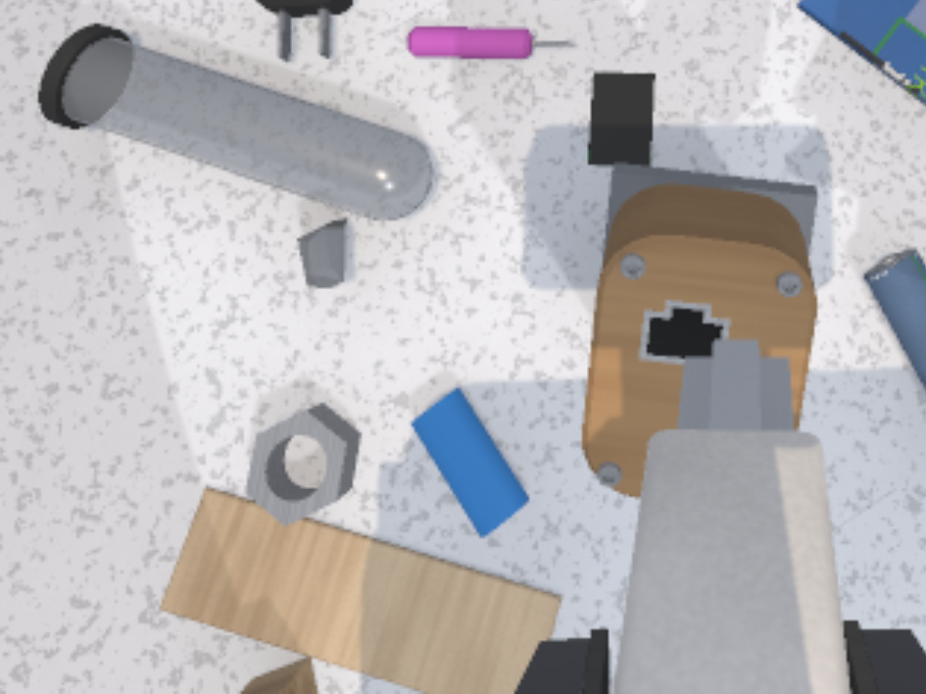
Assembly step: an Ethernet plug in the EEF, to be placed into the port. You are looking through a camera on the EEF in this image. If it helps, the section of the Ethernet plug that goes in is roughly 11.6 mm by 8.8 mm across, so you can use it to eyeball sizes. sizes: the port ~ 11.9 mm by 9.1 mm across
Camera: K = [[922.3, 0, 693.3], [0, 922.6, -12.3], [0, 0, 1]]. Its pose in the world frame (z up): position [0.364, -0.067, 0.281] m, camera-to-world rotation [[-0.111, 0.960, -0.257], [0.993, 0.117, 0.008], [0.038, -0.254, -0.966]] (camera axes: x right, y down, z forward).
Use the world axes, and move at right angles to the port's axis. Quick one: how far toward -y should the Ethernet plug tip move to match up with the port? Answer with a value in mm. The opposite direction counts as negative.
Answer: 4

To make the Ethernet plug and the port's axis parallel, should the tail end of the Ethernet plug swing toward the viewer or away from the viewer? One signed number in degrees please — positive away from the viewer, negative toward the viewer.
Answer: -1

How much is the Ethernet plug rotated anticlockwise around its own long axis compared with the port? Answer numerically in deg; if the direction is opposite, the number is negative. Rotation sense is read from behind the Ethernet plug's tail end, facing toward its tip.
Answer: 8

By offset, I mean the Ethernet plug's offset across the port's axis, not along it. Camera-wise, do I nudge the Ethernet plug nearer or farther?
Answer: farther

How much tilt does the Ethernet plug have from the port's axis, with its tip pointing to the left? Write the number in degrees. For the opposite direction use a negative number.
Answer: -2

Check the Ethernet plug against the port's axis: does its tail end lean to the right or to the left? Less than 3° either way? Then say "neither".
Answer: neither

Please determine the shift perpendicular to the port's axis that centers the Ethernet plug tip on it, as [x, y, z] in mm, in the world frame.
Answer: [21.2, -4.4, -10.8]

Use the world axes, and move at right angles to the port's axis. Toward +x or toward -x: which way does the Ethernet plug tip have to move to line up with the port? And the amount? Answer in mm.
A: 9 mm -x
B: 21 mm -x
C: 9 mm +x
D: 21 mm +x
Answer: D

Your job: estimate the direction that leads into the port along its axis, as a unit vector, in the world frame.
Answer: [-0.45, 0.00, -0.89]

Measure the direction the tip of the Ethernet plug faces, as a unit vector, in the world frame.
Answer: [-0.48, 0.03, -0.88]

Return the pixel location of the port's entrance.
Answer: [684, 339]

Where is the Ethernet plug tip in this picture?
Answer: [737, 381]

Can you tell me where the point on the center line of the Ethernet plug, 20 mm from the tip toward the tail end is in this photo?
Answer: [735, 524]

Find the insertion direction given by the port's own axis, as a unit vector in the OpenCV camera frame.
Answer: [0.02, -0.21, 0.98]

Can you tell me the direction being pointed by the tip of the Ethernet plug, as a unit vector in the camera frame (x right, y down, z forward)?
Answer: [0.05, -0.23, 0.97]

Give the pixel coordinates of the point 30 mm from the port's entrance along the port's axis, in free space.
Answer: [678, 471]

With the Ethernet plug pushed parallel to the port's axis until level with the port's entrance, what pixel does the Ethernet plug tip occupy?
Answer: [728, 208]

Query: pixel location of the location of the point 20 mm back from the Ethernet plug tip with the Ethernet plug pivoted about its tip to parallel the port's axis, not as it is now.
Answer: [743, 519]
